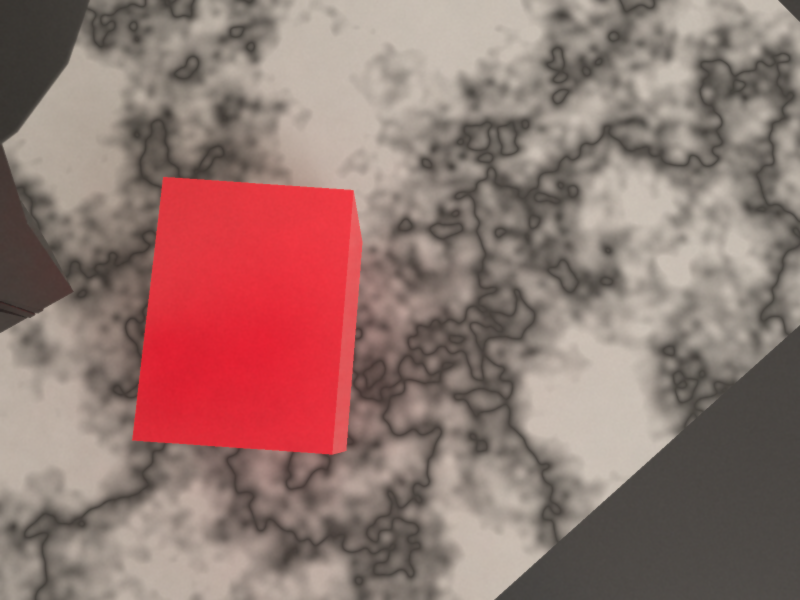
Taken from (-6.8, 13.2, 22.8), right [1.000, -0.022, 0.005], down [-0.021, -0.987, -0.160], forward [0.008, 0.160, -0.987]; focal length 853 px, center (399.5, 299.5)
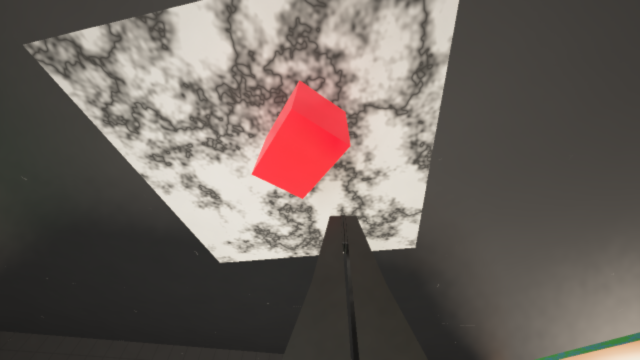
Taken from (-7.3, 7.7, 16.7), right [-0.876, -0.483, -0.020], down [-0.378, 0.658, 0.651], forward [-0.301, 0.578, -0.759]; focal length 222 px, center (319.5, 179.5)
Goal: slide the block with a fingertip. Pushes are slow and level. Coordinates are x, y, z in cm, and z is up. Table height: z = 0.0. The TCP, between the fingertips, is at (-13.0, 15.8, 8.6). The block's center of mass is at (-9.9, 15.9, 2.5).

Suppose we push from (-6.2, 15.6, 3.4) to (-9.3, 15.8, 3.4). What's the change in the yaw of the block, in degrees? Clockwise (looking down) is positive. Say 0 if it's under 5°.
0
